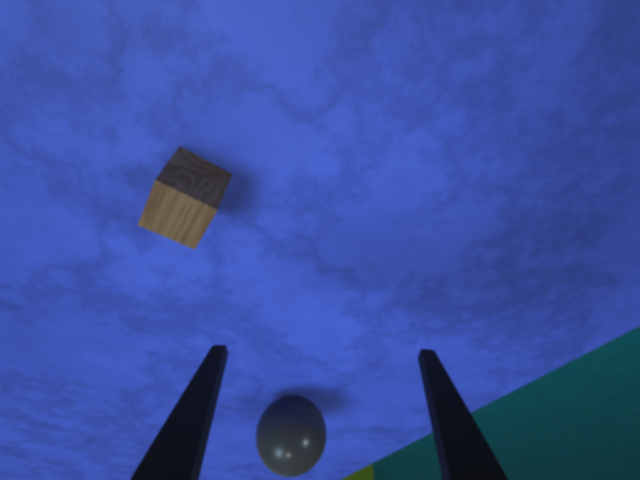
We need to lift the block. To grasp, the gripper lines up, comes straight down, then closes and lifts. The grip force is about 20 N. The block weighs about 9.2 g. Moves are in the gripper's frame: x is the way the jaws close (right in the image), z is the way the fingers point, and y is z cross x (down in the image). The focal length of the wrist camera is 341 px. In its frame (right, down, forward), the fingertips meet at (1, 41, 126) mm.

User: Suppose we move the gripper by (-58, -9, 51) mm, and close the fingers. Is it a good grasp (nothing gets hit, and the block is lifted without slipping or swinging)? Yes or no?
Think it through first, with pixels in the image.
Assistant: Open fingertips: (125, 237) and (277, 240)
Their height above the table: 11 mm
Way in: clear.
Between the pads: nothing. They close 4 mm to the side of it.
Answer: No
